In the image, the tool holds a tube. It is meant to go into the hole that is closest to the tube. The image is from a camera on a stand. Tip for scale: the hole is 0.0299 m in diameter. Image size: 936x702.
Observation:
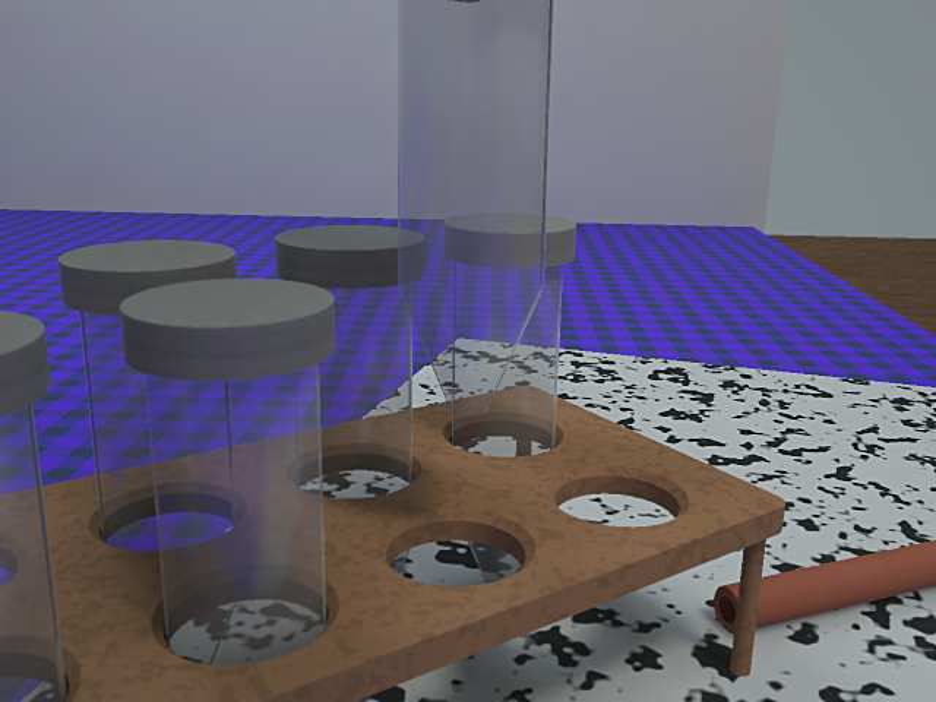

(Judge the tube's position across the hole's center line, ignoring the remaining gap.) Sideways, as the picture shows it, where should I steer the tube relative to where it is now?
Further left
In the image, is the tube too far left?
No
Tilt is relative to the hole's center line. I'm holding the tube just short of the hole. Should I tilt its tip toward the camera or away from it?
Away from the camera.
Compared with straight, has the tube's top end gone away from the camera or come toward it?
Away
